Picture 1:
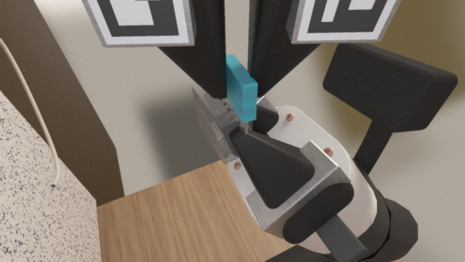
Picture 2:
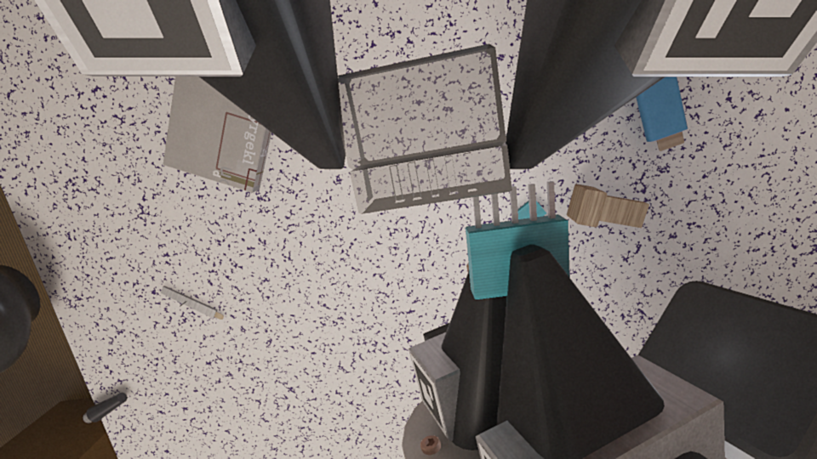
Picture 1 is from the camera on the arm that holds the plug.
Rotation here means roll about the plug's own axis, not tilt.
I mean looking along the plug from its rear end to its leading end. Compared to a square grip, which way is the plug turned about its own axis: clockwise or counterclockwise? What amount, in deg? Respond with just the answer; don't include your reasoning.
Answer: counterclockwise, 19°
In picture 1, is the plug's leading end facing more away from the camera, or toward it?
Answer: away
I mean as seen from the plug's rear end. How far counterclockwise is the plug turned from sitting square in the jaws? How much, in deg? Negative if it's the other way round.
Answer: 19
